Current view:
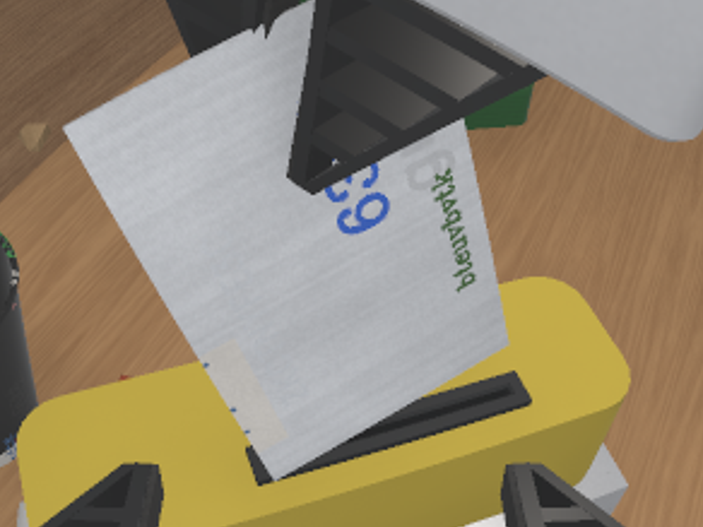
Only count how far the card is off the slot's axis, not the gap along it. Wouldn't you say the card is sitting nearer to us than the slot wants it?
Yes
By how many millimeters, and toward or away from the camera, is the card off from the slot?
3.7 mm toward the camera.
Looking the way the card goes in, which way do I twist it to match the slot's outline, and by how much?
Clockwise, 7°
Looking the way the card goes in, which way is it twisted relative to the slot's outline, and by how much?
Counterclockwise, 7°
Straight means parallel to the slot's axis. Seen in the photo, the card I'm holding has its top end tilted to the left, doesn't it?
Yes
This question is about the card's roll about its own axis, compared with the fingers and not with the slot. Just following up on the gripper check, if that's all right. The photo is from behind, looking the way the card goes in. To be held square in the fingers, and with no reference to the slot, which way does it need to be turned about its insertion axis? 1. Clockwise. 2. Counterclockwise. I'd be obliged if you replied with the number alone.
2
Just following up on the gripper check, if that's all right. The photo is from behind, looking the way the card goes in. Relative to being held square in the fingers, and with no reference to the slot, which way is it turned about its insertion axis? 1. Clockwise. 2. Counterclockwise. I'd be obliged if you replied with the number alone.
1
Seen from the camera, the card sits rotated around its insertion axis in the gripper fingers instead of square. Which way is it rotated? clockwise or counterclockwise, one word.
clockwise
